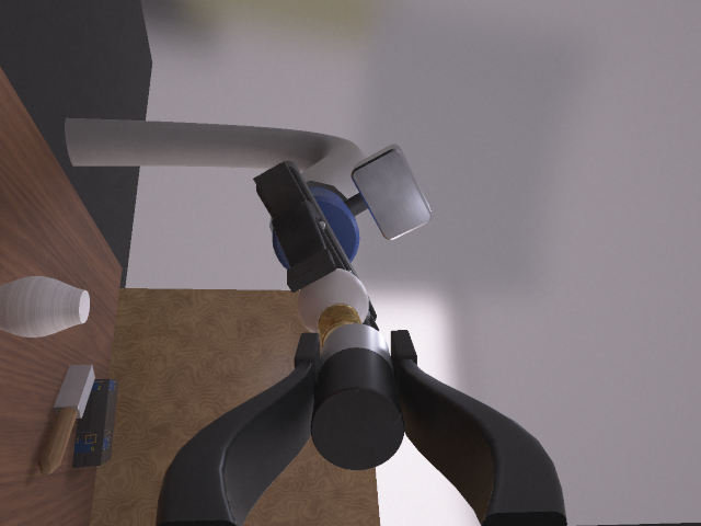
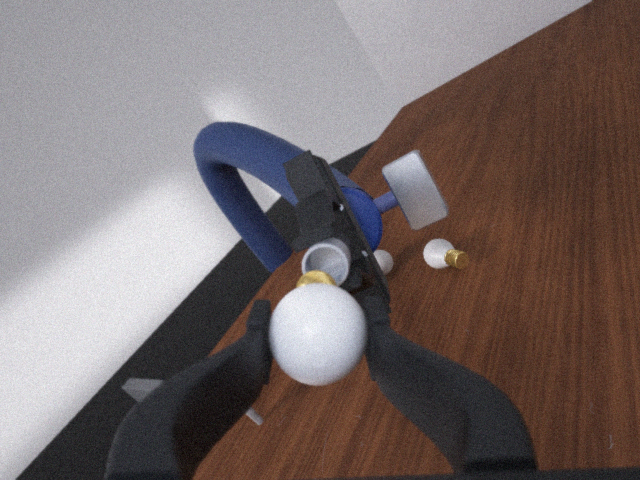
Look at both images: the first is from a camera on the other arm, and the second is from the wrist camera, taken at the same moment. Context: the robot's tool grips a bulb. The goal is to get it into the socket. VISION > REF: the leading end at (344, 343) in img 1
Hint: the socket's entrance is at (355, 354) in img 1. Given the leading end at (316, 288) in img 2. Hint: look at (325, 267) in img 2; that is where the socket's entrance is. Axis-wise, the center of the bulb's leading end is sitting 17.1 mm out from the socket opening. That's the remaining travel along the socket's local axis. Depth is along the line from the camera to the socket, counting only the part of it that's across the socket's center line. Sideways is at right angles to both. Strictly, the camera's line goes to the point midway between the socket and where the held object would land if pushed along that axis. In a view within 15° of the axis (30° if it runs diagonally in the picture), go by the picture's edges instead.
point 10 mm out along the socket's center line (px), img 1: (355, 341)
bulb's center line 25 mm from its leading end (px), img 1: (336, 314)
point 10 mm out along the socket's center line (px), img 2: (322, 272)
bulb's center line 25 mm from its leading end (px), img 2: (317, 316)
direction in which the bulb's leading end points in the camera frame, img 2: [-0.03, -0.26, 0.97]
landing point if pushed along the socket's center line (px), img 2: (321, 277)
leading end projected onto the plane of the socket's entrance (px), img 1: (344, 366)

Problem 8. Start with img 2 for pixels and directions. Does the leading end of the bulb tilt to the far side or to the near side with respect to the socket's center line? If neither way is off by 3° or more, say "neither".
neither

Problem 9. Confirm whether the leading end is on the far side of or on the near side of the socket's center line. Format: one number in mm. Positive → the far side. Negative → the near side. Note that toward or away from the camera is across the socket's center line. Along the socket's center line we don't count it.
5

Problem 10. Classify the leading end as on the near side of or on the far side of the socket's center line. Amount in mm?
5 mm to the far side

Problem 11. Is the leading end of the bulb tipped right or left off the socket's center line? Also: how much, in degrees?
10° left

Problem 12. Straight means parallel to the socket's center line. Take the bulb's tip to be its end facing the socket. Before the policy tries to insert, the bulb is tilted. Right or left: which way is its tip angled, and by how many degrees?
Left, 10 degrees

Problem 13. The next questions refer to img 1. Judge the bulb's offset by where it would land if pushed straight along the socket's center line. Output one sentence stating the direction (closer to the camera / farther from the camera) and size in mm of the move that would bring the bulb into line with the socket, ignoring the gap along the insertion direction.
Move it 4 mm closer to the camera.

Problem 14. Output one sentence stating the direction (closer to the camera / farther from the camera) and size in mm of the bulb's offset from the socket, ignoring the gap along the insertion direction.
The bulb is 4 mm farther from the camera.
